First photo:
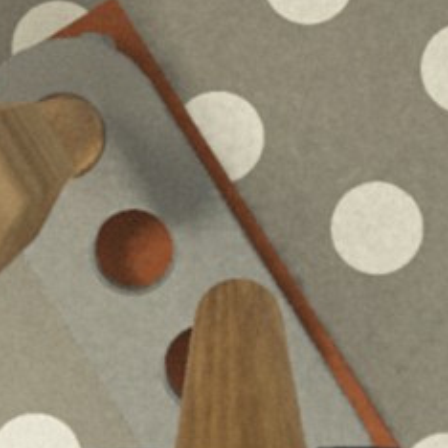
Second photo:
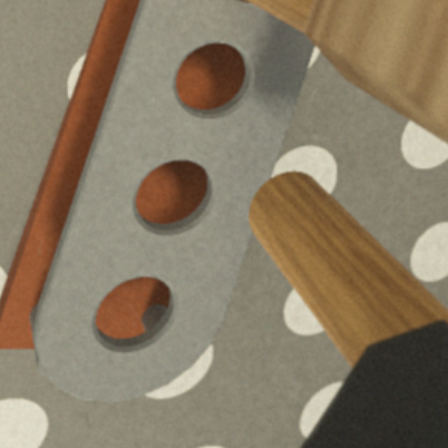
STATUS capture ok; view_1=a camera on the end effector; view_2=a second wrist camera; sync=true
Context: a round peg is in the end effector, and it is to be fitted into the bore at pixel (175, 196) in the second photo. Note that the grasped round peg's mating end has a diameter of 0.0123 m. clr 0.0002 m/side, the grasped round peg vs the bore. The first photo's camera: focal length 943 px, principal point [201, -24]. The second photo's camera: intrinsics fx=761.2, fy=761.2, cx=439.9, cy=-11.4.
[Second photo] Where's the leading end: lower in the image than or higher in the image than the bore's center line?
higher
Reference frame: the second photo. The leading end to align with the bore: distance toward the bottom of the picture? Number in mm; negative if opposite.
+2.9
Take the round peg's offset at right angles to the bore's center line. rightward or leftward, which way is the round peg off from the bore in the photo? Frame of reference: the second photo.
rightward
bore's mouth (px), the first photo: [204, 367]
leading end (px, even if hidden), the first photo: [238, 320]
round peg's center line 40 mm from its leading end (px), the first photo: [240, 439]
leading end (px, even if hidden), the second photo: [283, 204]
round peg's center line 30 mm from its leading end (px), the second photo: [365, 299]
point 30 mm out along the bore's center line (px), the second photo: [228, 282]
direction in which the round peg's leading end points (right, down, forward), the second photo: [-0.52, -0.17, 0.84]
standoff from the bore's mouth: 17.7 mm
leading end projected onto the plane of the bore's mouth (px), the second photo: [247, 164]
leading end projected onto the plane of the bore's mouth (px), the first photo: [236, 288]
